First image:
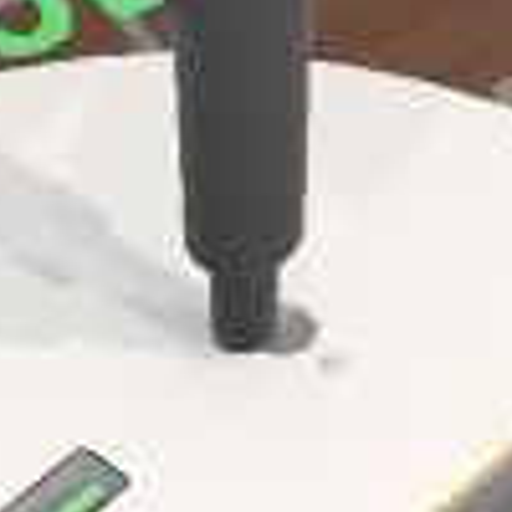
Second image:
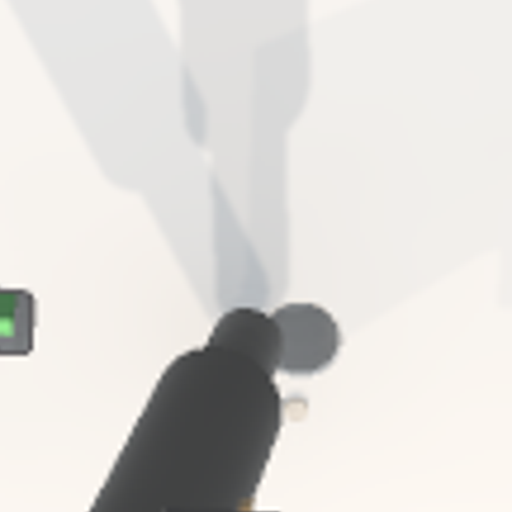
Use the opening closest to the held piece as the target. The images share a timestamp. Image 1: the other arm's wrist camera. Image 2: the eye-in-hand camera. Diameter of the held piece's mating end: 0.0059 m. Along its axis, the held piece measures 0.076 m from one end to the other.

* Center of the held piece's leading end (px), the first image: (244, 327)
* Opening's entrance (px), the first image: (279, 326)
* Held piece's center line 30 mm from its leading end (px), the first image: (242, 80)
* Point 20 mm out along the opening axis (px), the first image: (321, 144)
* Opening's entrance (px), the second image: (300, 339)
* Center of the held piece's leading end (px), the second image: (248, 340)
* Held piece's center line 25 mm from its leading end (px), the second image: (187, 474)
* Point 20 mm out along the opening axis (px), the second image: (318, 451)
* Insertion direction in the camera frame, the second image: [0.12, -0.27, 0.96]
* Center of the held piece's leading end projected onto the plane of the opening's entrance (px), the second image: (247, 327)
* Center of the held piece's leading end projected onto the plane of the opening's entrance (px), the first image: (240, 348)
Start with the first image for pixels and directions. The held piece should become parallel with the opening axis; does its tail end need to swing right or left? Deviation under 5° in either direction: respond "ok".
Right
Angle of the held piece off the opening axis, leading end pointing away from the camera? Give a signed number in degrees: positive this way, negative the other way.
10
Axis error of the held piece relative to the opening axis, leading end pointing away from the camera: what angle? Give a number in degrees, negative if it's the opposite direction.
10
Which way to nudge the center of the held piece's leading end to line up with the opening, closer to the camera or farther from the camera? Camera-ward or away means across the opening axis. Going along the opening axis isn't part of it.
Farther
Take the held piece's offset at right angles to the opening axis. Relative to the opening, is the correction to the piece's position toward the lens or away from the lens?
Away from the lens
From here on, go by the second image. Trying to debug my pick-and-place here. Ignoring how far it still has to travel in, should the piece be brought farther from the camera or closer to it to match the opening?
Farther
